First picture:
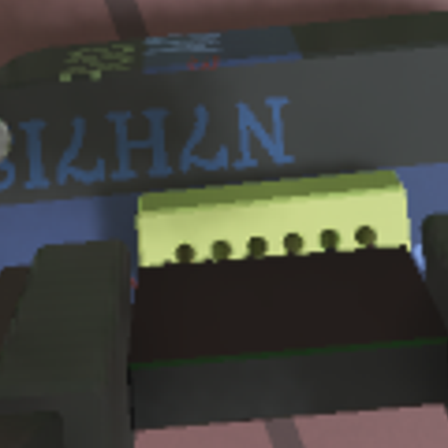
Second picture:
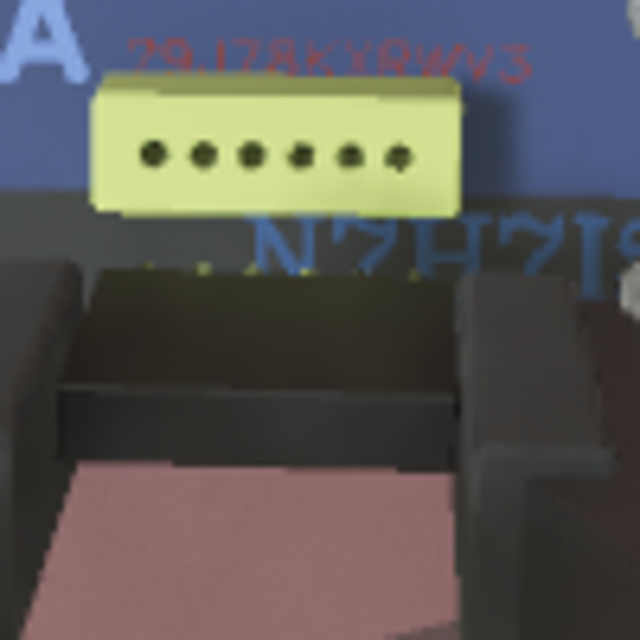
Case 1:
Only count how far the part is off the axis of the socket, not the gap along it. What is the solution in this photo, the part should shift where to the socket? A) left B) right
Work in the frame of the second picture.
A
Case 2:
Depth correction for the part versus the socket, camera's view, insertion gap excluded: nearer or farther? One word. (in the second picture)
nearer
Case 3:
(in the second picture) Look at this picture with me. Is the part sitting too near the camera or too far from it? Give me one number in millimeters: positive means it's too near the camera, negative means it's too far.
-3.5 mm
